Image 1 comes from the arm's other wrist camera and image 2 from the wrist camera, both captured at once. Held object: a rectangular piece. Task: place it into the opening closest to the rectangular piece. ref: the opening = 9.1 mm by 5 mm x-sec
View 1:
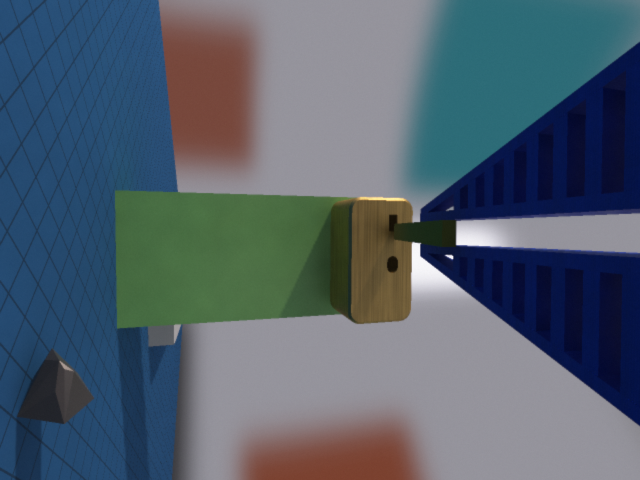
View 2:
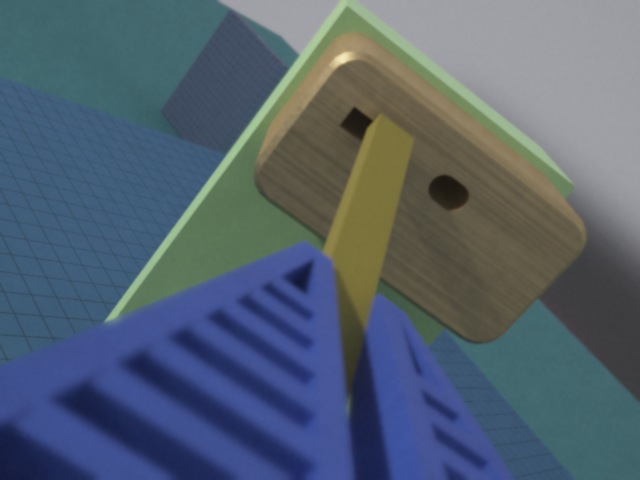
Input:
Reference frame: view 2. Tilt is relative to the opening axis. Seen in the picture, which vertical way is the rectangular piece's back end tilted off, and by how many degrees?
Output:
Down, 13°
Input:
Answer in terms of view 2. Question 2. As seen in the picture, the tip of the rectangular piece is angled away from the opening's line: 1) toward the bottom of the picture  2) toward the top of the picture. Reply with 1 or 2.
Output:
2
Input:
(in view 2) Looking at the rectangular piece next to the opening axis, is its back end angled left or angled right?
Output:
left
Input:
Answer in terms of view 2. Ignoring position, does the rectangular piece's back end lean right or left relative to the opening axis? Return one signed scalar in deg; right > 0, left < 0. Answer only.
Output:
-10
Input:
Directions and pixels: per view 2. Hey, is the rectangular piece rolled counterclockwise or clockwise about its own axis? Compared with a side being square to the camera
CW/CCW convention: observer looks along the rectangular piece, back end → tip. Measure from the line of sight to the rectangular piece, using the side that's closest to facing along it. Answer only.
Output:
clockwise
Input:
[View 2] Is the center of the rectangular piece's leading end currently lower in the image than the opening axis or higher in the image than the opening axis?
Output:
lower
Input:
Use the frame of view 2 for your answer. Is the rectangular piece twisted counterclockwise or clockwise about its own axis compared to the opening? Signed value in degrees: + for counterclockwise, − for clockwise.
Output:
0
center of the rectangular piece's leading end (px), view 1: (398, 231)
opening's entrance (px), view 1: (393, 223)
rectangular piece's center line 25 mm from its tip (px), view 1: (408, 232)
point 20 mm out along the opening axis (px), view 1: (412, 222)
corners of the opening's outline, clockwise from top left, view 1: (389, 214), (397, 214), (397, 231), (388, 231)
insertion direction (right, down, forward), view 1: [-0.27, -0.04, 0.96]
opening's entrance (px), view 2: (364, 129)
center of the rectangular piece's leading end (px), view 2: (390, 133)
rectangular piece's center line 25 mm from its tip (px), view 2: (371, 196)
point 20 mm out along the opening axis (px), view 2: (366, 155)
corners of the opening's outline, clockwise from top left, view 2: (354, 106), (389, 132), (374, 151), (339, 125)
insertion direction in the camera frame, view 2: [0.03, -0.37, 0.93]
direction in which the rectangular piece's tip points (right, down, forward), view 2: [0.21, -0.56, 0.80]
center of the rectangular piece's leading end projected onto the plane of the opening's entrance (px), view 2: (390, 132)
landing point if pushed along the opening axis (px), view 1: (397, 231)
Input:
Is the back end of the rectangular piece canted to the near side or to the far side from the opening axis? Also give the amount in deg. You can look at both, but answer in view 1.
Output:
17° to the near side
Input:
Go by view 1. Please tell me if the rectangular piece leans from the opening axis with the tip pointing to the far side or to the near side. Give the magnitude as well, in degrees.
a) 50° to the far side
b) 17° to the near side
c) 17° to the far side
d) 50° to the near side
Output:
c
